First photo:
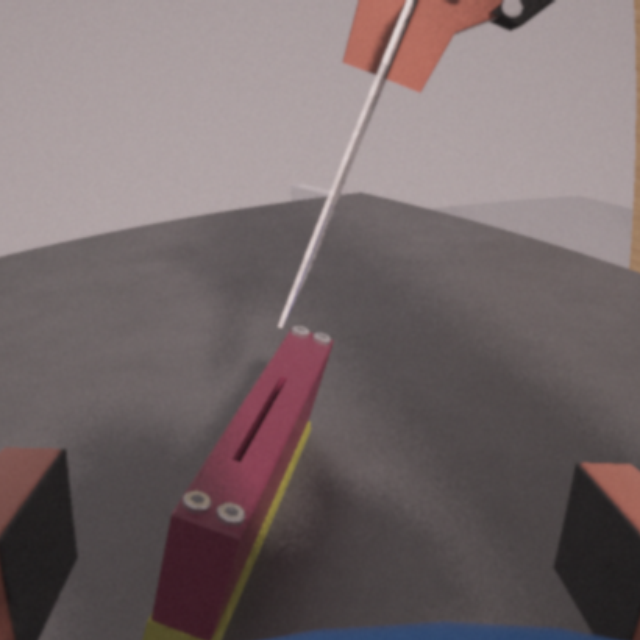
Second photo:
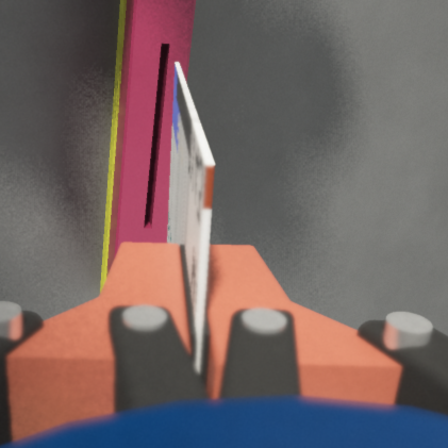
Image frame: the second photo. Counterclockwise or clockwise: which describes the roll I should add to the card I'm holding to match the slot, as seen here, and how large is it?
Clockwise, 4°.
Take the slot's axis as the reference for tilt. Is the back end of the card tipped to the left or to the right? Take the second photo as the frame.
left
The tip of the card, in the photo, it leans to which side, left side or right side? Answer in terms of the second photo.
right
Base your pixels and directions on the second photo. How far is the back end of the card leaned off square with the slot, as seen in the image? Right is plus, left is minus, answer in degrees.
-5°
